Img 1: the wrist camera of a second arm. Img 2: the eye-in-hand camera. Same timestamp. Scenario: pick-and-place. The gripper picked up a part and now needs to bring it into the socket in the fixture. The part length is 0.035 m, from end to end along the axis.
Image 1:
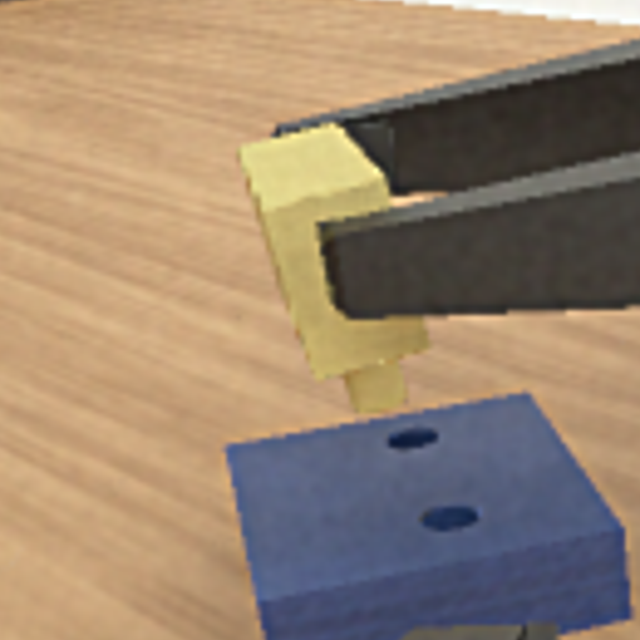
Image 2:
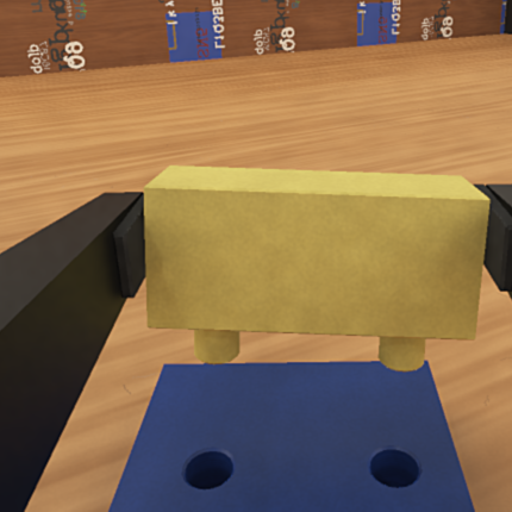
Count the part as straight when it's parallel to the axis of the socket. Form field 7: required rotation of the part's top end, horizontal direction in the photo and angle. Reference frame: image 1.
Right, 7°
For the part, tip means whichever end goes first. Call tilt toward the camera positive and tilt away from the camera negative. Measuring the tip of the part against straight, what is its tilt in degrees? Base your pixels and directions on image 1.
+3°
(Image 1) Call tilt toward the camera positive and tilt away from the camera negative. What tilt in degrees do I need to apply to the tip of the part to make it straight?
-3°
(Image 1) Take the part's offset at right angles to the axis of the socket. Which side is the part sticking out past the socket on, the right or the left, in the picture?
left
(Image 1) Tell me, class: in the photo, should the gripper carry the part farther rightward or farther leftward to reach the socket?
It should carry it farther rightward.
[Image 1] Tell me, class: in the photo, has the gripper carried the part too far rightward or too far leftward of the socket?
It has carried it too far leftward.
